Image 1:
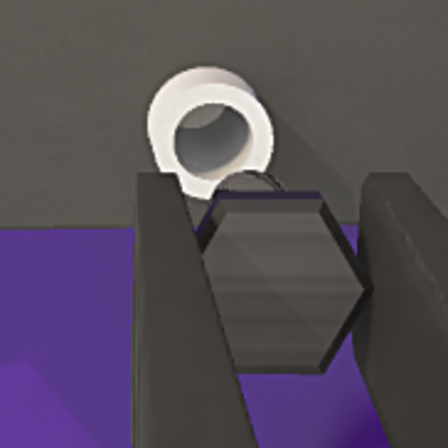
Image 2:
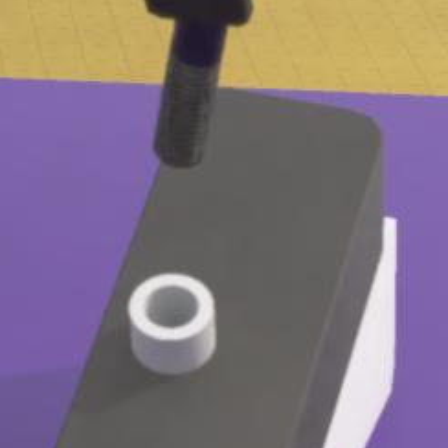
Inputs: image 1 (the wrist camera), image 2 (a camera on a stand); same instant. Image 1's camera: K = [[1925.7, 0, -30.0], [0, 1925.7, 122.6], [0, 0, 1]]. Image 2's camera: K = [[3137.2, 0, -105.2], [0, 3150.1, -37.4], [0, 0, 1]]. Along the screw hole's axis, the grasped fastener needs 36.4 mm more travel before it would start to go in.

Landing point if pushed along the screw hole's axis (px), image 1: (208, 119)
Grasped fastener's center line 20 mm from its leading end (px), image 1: (259, 243)
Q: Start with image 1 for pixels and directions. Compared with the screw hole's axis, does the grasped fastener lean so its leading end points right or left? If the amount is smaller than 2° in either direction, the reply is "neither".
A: Right
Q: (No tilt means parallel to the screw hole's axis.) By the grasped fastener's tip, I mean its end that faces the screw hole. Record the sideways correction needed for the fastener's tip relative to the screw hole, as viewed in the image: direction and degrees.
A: Left, 5°
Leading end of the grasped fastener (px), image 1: (249, 211)
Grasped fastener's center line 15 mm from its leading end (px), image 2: (191, 78)
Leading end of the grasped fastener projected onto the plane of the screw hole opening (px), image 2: (187, 307)
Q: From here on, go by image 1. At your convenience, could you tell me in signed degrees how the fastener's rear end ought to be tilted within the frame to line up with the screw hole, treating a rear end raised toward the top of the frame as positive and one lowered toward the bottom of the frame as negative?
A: -8°
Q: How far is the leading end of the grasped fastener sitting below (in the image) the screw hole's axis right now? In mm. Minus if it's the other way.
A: -2.5
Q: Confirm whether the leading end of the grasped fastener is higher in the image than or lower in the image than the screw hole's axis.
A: Higher
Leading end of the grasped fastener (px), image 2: (178, 150)
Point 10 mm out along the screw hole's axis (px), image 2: (168, 265)
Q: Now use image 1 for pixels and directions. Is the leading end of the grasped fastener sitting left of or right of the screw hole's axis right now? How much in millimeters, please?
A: 0.5 mm left
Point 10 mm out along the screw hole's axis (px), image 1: (223, 164)
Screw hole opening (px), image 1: (213, 141)
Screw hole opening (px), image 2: (171, 306)
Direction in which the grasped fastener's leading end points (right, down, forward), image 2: [-0.07, 0.74, 0.67]
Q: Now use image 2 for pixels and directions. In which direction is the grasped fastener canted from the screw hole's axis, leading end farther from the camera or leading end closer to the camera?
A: Closer
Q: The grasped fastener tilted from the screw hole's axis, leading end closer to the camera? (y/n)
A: Yes
